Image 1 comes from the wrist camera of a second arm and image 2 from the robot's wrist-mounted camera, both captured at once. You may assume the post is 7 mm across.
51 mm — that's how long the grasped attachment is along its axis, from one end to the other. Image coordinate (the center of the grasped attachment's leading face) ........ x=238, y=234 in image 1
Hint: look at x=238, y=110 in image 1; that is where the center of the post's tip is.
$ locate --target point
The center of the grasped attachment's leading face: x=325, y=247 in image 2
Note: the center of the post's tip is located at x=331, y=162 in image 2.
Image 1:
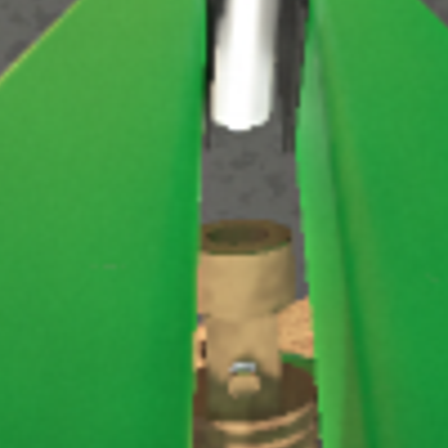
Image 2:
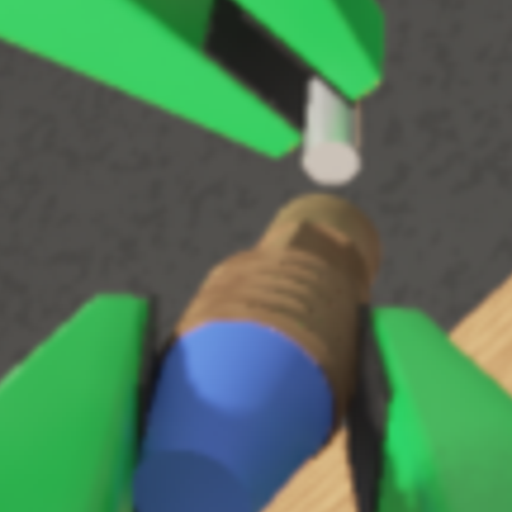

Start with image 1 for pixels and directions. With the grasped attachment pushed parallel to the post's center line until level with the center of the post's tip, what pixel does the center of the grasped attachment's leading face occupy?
x=248, y=115
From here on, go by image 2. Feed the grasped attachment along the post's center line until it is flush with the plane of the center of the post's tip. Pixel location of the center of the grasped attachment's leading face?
x=332, y=154
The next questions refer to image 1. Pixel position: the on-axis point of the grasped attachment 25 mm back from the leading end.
x=245, y=418
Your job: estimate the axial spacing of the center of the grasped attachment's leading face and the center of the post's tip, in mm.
17.2 mm
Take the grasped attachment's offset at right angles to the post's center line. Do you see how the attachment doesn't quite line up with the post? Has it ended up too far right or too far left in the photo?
It's ended up too far right.
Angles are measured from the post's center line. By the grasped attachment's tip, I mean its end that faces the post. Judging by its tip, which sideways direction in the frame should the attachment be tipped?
Right
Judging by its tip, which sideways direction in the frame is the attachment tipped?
Left
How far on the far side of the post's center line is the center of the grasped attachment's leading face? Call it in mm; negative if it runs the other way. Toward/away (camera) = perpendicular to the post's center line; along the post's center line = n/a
-0.8
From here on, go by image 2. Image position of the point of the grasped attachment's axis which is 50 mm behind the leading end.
x=195, y=493
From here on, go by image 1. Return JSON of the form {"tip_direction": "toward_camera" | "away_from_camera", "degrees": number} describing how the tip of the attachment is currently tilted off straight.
{"tip_direction": "away_from_camera", "degrees": 20}
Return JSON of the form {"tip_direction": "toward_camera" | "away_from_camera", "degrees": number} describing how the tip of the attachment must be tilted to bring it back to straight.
{"tip_direction": "toward_camera", "degrees": 20}
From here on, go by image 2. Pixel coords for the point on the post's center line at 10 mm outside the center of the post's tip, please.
x=327, y=214
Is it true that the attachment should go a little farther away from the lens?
Yes
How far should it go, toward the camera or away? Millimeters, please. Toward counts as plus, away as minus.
-1.4 mm
